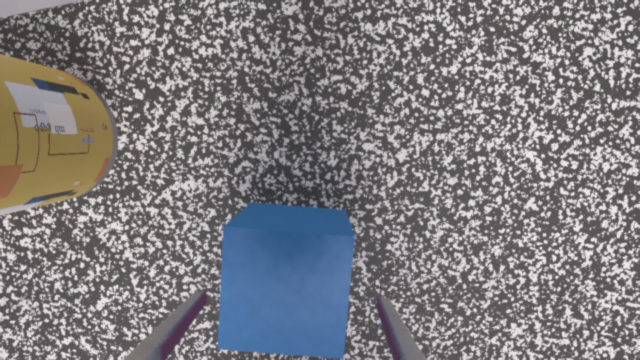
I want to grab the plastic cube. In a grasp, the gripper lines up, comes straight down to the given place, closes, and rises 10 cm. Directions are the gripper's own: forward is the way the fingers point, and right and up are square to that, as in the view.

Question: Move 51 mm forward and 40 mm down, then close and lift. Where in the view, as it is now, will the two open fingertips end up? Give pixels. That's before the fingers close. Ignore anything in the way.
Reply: (237, 322) and (357, 326)

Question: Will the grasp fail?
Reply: Yes

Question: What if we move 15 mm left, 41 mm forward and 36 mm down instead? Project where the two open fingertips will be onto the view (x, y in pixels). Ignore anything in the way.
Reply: (206, 324) and (333, 328)

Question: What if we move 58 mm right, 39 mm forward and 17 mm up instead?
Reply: (344, 233) and (478, 237)

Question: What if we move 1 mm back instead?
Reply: (206, 297) and (377, 303)

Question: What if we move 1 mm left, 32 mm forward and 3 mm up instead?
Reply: (227, 260) and (365, 265)

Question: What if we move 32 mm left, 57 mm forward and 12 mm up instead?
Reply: (184, 228) and (304, 232)

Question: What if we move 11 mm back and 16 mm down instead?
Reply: (197, 348) and (379, 354)
